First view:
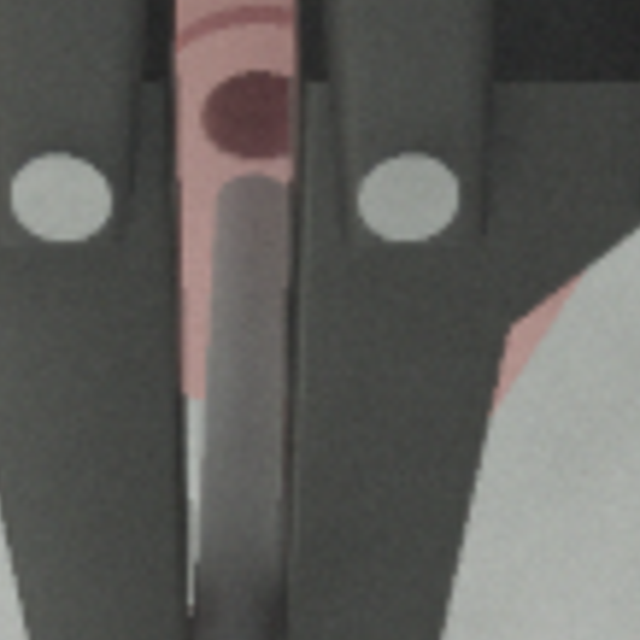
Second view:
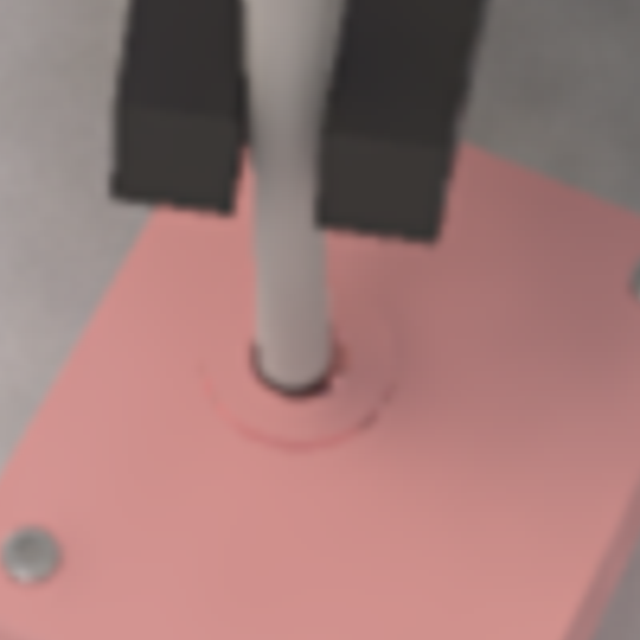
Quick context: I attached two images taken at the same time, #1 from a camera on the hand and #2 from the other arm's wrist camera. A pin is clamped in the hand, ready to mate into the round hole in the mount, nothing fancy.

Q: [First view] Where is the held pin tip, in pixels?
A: [255, 205]
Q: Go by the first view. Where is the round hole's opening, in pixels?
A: [258, 119]
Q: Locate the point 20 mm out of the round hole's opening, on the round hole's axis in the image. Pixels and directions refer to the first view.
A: [260, 370]
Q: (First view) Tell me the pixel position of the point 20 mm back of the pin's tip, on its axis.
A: [243, 454]
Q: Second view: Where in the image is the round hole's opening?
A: [299, 355]
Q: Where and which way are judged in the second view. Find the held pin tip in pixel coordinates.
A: [293, 356]
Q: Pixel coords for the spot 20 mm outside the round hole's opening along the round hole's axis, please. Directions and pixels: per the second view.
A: [307, 225]
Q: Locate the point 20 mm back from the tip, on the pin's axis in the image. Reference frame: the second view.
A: [290, 219]
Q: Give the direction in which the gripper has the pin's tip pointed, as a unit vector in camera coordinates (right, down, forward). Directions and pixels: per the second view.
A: [0.03, 0.60, 0.80]
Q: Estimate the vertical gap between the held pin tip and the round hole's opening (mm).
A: 4.5 mm
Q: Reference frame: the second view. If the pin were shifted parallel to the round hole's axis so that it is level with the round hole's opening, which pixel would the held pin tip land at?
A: [291, 384]
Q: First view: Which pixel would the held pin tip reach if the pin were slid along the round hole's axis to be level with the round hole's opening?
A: [254, 150]
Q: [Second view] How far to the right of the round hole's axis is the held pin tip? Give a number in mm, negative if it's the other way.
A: -0.5
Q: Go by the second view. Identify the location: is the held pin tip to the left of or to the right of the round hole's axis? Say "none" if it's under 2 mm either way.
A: none
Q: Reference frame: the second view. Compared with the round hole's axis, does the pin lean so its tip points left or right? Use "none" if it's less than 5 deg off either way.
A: none
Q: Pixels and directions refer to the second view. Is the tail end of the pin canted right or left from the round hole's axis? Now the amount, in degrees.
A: Left, 2 deg
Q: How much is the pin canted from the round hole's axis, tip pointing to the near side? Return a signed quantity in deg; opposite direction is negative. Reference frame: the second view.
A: 1
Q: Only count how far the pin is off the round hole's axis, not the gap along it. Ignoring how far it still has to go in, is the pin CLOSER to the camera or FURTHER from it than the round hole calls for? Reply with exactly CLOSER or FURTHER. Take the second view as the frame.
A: CLOSER
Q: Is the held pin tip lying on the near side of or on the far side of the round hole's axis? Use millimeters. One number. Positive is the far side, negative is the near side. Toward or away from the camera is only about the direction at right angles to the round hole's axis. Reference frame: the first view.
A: 2.7
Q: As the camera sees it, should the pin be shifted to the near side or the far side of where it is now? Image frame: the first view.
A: the near side
